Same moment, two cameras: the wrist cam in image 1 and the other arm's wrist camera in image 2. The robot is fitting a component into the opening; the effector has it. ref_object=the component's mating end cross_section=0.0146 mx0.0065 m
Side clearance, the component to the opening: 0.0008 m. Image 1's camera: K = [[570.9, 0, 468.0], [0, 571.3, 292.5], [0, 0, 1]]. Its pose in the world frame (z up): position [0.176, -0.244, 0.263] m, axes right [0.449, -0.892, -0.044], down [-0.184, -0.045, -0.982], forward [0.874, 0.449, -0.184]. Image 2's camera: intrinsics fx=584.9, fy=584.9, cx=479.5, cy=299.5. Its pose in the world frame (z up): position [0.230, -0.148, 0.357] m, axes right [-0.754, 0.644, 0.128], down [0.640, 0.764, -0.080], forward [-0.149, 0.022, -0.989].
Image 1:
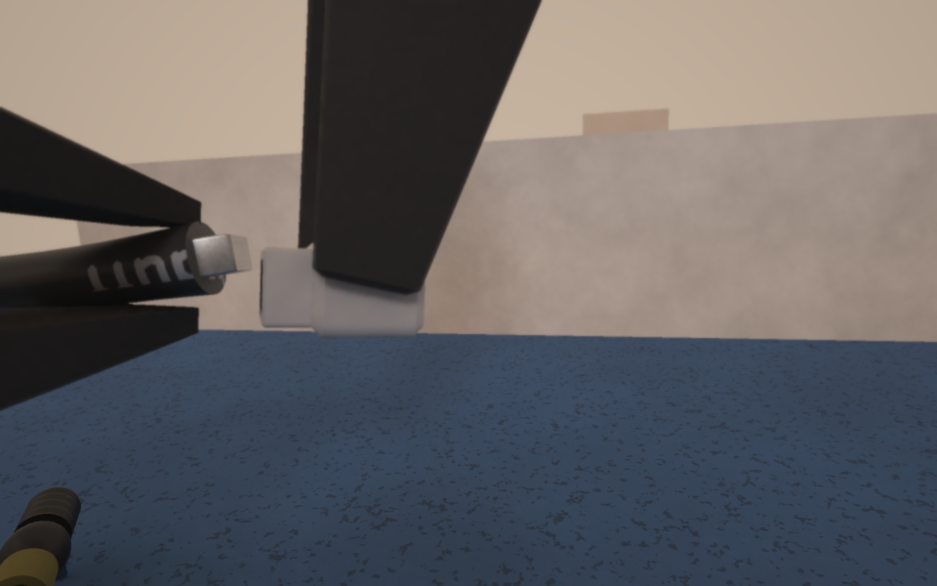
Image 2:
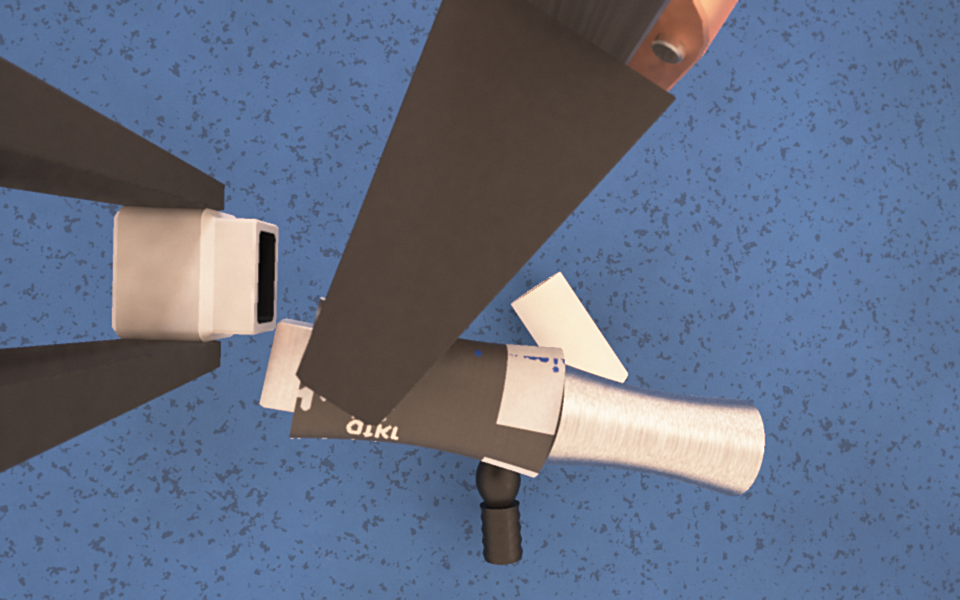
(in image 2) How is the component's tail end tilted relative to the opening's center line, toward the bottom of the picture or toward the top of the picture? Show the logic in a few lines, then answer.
Tip at (271, 360)
50 mm back along its center line: (544, 411)
If it were straight, that would be at (564, 371)
The difference has a component of 47.7 px toward the bottom of the picture
At about 5.62 px/mm, that's 47.7 / 5.62 = 8.5 mm
Its tail end leans asin(8.5 / 50) = 10° that way, so its tip points toward the top of the picture
Answer: down
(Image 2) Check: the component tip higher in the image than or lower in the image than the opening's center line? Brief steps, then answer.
Tip at (271, 360), opening at (266, 277)
Gap along the axis ≈ 3.0 mm
Pushed straight in, it lands at (253, 360)
Its miss has a component of 83.1 px toward the bottom of the picture
Scale that way ≈ 5.74 px/mm
Offset = 83.1 / 5.74 = 14.5 mm
Answer: lower
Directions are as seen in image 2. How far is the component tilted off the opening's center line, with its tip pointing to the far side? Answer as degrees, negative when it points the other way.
-13
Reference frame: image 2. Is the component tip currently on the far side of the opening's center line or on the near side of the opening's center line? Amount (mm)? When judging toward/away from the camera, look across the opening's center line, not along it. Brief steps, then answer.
Image 2: tip at (271, 360), opening at (266, 277)
Image 1: tip at (242, 252), opening at (261, 285)
Let g be the gap along the axis, d the offset away from image 2's camera, and s the offset downward in image 2
s ≈ 14.5 mm
In image 2 it looks 1.1 mm out along the axis: 0.94 g + 0.35 d - 0.02 s = 1.1
In image 1 it looks -5.6 mm across the axis (down is positive): 0.99 d - 0.1 s = -5.6
Solving: g = 3.0 mm, d = -4.2 mm
Answer: 4.2 mm to the near side
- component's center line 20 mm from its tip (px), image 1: (122, 271)
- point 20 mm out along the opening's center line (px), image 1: (114, 281)
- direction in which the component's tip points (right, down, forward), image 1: [0.97, -0.17, 0.17]
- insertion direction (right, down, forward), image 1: [0.93, 0.02, 0.36]
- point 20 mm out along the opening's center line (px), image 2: (378, 281)
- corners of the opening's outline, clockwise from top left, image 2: (259, 229), (275, 233), (273, 321), (256, 324)
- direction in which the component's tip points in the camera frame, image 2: [-0.96, -0.21, -0.21]
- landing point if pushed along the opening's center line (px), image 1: (260, 253)
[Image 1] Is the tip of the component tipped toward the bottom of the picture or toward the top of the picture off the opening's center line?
up
